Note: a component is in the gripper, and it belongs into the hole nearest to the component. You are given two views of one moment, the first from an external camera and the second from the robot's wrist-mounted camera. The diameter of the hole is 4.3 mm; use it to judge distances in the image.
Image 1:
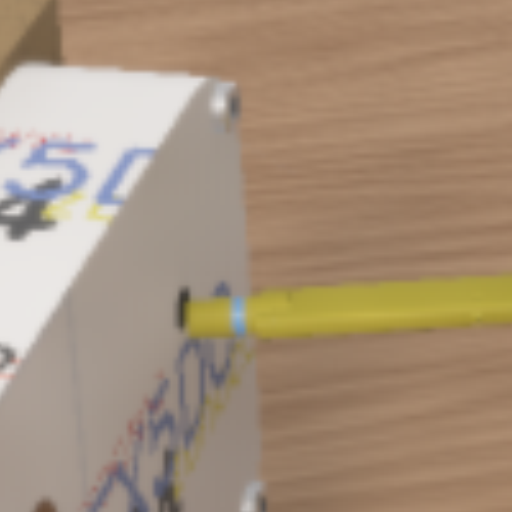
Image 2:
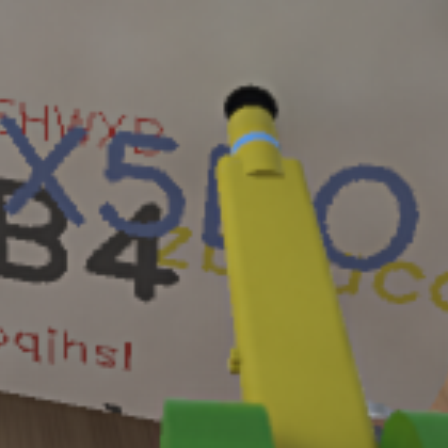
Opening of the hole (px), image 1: (183, 308)
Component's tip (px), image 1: (189, 319)
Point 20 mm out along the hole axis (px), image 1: (381, 326)
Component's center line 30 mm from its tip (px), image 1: (495, 299)
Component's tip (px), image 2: (250, 126)
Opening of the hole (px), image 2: (250, 109)
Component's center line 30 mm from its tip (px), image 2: (300, 385)
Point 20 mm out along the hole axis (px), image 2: (219, 262)
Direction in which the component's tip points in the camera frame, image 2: [0.03, -0.50, 0.86]
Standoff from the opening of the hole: 0 mm
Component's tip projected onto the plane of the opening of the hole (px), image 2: (251, 123)
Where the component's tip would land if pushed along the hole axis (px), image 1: (184, 319)
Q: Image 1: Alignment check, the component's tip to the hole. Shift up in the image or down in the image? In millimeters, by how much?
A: Up, 1 mm
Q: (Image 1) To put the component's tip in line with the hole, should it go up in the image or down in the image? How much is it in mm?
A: Up, 1 mm
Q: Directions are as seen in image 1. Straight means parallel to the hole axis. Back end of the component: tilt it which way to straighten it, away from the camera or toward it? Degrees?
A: Toward the camera, 7°
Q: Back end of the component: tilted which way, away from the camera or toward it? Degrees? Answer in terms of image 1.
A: Away from the camera, 7°
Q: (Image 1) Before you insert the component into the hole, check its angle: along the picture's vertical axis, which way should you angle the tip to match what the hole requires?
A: Up
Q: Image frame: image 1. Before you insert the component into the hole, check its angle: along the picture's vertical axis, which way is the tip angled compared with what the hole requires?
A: Down
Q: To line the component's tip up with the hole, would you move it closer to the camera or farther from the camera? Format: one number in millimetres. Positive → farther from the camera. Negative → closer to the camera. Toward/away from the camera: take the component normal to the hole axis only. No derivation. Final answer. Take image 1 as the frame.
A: -1
